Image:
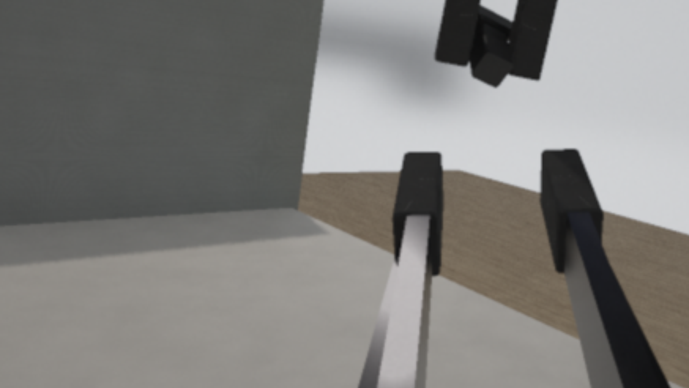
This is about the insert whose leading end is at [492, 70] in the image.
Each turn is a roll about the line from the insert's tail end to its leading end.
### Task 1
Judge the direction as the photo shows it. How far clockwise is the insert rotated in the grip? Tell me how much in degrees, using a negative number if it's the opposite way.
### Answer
20.0

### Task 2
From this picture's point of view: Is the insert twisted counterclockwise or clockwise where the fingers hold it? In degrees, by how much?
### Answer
20.0 degrees clockwise

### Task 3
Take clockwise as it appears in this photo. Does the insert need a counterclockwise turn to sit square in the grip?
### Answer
yes

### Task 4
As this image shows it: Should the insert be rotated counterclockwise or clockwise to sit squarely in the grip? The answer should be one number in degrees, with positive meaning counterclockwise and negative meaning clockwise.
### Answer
20.0

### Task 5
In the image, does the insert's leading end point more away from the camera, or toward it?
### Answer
toward
